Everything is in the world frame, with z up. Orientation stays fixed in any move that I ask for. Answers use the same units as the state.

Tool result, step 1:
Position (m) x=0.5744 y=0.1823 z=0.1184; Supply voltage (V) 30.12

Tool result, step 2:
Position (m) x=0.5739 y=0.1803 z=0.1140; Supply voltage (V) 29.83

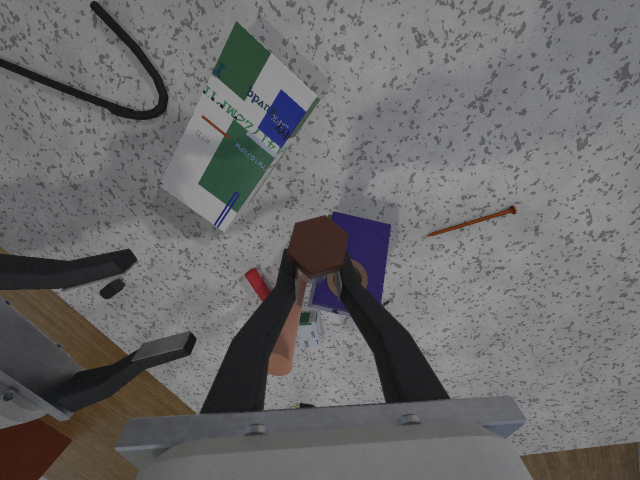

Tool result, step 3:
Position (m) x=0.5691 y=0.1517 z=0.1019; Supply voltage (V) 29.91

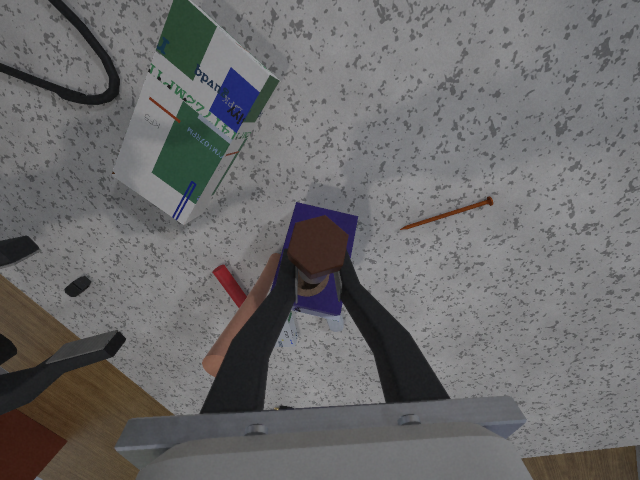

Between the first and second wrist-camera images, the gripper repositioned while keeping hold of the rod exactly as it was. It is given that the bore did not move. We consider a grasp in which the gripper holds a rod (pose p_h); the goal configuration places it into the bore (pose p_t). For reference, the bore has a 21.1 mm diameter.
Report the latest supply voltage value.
29.91 V
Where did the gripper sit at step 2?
x=0.5739 y=0.1803 z=0.1140
